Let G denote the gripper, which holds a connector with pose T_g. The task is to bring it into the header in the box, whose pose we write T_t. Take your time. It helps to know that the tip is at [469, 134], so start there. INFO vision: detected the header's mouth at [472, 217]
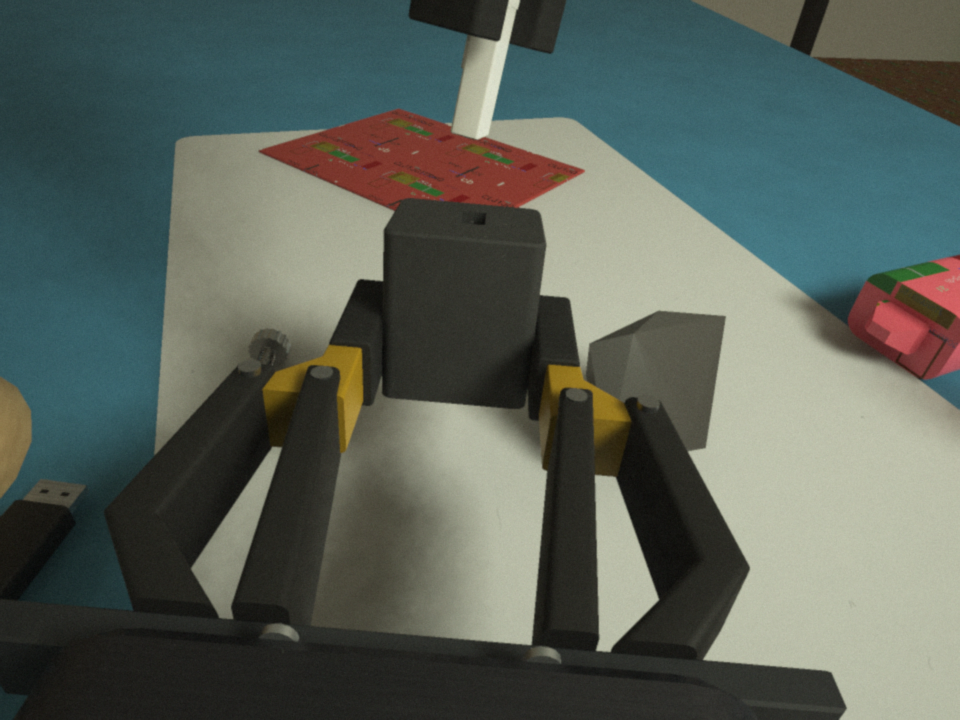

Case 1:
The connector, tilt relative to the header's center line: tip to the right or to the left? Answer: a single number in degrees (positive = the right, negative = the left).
-8.3

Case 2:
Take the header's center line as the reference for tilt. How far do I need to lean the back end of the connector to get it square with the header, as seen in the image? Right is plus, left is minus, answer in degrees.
-8.3°

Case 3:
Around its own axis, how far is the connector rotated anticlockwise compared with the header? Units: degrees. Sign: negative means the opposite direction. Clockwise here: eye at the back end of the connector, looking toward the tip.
-12.1

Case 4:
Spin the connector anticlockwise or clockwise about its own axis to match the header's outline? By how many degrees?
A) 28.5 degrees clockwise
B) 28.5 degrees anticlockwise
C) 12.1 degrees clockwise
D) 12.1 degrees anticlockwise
D
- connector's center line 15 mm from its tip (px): [483, 66]
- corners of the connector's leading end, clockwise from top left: [449, 132], [462, 128], [488, 135], [477, 140]
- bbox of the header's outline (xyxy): [456, 210, 486, 225]
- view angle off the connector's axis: 81.7 degrees
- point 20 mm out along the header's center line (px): [478, 134]
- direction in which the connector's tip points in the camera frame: [-0.22, 0.86, 0.45]
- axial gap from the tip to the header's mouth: 19.9 mm
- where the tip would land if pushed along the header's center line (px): [463, 216]
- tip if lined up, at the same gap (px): [478, 135]
